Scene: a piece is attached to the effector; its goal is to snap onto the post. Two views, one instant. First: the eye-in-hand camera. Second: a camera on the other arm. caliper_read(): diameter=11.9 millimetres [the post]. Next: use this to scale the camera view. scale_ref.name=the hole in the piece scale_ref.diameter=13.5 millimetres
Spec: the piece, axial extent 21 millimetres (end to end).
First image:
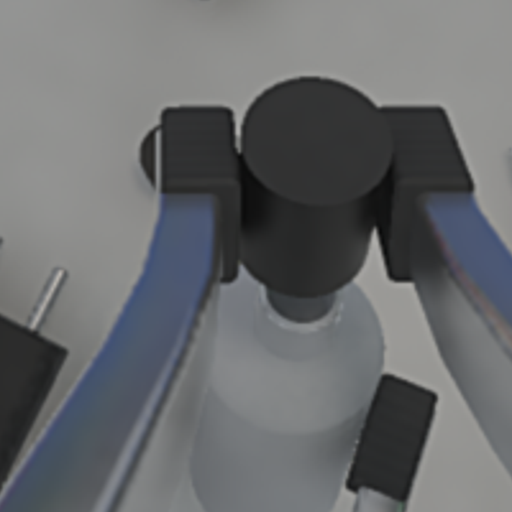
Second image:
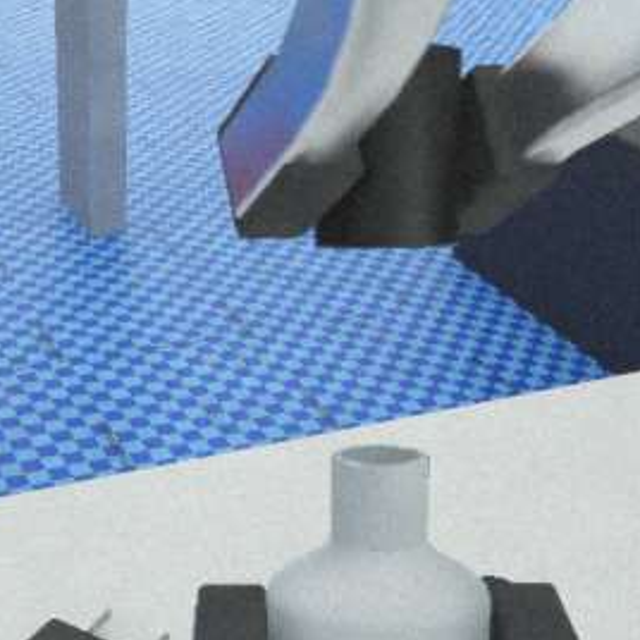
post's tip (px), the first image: [301, 289]
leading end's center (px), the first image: [300, 235]
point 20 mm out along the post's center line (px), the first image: [315, 219]
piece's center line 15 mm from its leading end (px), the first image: [311, 167]
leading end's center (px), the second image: [386, 246]
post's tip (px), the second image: [380, 454]
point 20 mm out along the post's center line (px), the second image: [383, 289]
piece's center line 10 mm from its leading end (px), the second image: [386, 155]
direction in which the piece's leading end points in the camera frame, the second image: [0.02, 0.98, 0.17]
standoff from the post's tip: 25 mm
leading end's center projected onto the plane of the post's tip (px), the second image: [381, 465]
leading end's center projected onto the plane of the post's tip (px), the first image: [284, 323]
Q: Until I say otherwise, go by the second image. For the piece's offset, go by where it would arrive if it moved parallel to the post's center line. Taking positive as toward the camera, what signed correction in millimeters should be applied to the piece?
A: -5 mm
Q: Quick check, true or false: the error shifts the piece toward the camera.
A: True
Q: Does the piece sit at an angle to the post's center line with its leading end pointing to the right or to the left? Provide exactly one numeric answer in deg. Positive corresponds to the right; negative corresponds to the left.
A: 1
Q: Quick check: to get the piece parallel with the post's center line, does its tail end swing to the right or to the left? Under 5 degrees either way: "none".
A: none
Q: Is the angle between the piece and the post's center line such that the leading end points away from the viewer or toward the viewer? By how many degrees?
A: 2 degrees toward
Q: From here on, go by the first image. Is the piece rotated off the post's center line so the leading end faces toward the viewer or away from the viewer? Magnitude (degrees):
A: 2 degrees toward
